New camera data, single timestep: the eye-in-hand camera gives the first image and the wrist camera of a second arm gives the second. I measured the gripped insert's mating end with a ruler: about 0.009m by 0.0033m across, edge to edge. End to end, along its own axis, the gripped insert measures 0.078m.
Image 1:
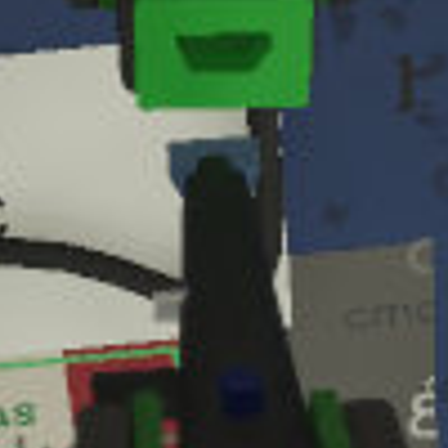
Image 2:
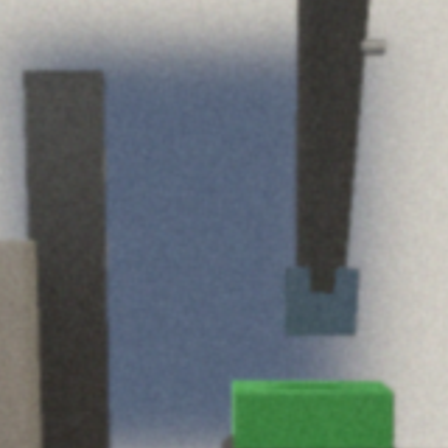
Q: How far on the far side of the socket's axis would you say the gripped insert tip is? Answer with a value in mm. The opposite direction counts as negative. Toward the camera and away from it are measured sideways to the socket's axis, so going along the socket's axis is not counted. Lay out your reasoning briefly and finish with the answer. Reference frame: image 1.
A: Image 1: tip at (212, 152), socket at (223, 54)
Image 2: tip at (317, 334), socket at (310, 386)
Let g be the gap along the axis, d the offset away from image 1's camera, and s the offset to the right in image 1
s ≈ -2.9 mm
In image 1 it looks 9.4 mm out along the axis: 0.38 g + 0.93 d + 0.02 s = 9.4
In image 2 it looks 6.4 mm out along the axis: 0.99 g + 0.12 d - 0.03 s = 6.4
Solving: g = 5.4 mm, d = 8.0 mm
Answer: 8.0

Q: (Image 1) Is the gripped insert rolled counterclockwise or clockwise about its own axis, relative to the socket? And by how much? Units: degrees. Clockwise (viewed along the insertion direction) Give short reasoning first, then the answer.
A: Across its tip, its midline runs from (168, 155) to (255, 149)
Matched to the socket, that would run from (168, 153) to (256, 152)
So it's rolled about 4° counterclockwise
Answer: Counterclockwise, 4°

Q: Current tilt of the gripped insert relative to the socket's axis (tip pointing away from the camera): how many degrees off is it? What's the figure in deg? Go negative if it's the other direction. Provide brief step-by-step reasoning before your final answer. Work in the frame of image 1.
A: Tip at (212, 152)
50 mm back along its center line: (240, 402)
If it were straight, that would be at (258, 434)
The difference has a component of 33.0 px toward the camera
At about 11.13 px/mm, that's 33.0 / 11.13 = 3.0 mm
Its tail end leans asin(3.0 / 50) = 3° that way, so its tip points away from the camera
Answer: 3

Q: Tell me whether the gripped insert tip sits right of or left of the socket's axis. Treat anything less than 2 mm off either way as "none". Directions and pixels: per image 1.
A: Left
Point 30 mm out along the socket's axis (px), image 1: (249, 184)
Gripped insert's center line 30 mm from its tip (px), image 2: (330, 77)
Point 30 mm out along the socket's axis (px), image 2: (314, 117)
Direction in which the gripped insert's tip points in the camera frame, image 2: [-0.03, 0.98, 0.21]
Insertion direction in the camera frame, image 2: [0.00, 0.99, 0.16]
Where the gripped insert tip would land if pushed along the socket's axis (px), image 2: (317, 377)
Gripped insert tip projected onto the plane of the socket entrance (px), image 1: (208, 130)

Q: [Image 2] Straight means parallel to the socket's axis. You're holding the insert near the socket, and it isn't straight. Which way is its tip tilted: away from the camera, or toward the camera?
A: away

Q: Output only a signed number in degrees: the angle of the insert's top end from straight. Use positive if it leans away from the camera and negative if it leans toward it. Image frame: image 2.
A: -3

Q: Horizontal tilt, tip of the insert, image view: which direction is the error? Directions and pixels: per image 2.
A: Left

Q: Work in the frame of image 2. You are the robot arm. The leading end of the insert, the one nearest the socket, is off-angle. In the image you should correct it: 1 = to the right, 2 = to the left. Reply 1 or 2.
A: 1
